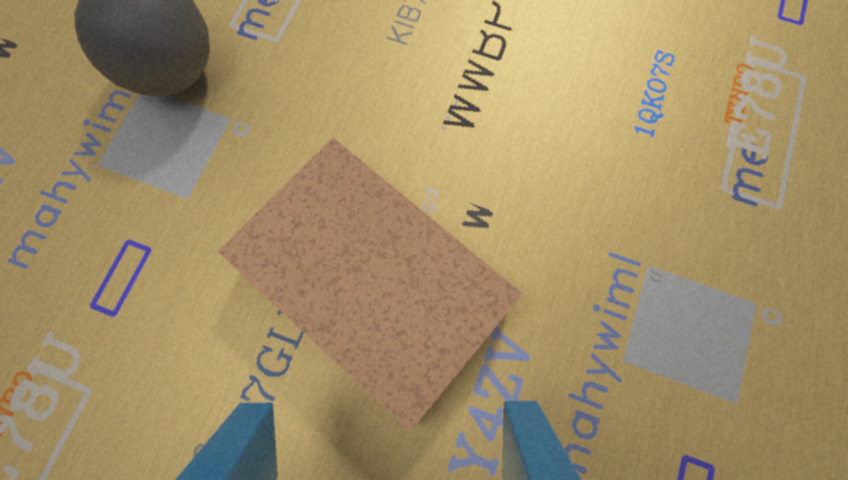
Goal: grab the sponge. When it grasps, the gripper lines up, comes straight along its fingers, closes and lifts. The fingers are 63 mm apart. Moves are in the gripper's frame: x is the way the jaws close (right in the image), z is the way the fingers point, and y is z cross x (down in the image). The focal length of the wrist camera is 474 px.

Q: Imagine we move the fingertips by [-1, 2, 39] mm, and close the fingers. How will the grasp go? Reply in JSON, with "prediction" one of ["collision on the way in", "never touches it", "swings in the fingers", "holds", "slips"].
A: {"prediction": "slips"}

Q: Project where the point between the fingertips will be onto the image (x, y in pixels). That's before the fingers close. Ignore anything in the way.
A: [393, 380]

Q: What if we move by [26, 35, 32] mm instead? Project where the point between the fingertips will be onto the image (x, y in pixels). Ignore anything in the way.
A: [471, 476]

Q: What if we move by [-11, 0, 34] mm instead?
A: [364, 383]

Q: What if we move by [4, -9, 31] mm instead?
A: [407, 363]

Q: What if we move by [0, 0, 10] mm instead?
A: [390, 420]

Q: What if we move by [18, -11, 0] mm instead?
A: [454, 402]

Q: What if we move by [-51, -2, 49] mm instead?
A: [263, 360]

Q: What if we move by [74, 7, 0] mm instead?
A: [654, 459]
